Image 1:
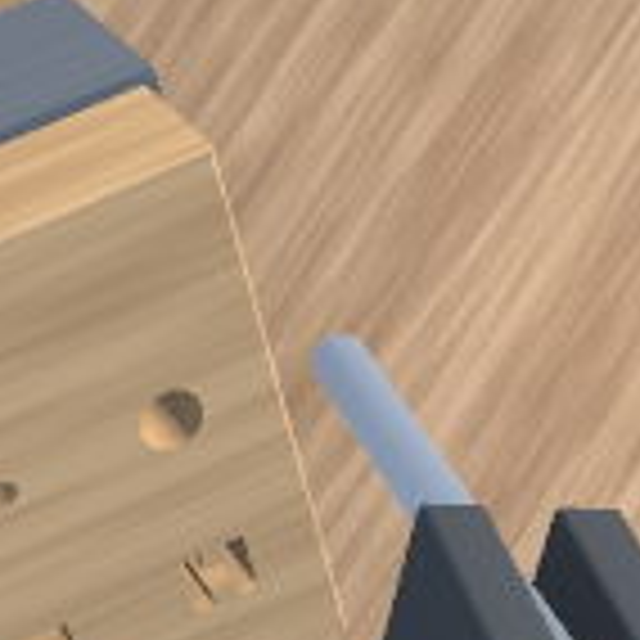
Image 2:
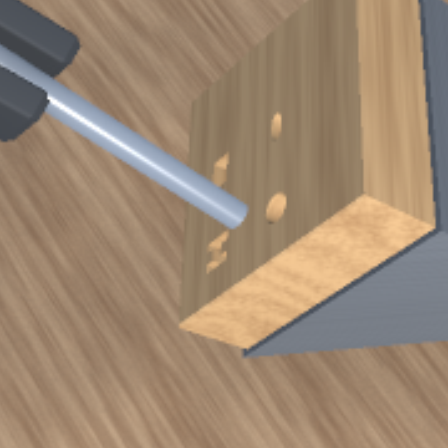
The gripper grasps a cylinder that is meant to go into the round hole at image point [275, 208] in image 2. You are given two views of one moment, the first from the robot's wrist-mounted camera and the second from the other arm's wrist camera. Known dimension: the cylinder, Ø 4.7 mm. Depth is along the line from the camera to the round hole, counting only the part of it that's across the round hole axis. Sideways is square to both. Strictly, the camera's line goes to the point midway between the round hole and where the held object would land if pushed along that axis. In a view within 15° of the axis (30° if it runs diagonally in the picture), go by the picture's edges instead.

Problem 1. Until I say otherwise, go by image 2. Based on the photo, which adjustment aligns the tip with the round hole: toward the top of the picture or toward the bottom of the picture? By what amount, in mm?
Up, 3.8 mm
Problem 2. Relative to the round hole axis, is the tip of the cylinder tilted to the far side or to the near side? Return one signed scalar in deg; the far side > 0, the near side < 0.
-3
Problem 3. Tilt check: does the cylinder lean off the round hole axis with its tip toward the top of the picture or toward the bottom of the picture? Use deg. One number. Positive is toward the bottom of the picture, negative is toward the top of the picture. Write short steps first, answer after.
Tip at (238, 216)
30 mm back along its center line: (75, 111)
If it were straight, that would be at (60, 144)
The difference has a component of 35.3 px toward the top of the picture
At about 6.82 px/mm, that's 35.3 / 6.82 = 5.2 mm
Its rear end leans asin(5.2 / 30) = 10° that way, so its tip points toward the bottom of the picture
Final answer: 10
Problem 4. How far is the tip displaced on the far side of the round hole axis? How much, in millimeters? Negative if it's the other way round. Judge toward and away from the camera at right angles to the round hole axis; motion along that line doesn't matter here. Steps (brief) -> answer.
Image 2: tip at (238, 216), round hole at (275, 208)
Image 1: tip at (339, 359), round hole at (172, 419)
Let g be the gap along the axis, d the offset away from image 2's camera, and s the offset downward in image 2
s ≈ 3.8 mm
In image 2 it looks 4.9 mm out along the axis: 0.88 g + 0.48 d = 4.9
In image 1 it looks 14.2 mm across the axis (right is positive): -0.85 d + 0.52 s = 14.2
Solving: g = 13.4 mm, d = -14.4 mm
Final answer: -14.4
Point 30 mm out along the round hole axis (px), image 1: (325, 603)
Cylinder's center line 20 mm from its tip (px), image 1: (419, 478)
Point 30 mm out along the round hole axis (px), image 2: (122, 143)
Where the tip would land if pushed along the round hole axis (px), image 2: (305, 243)
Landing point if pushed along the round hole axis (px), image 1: (268, 291)
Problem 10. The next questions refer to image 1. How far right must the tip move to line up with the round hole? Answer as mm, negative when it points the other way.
-14.5
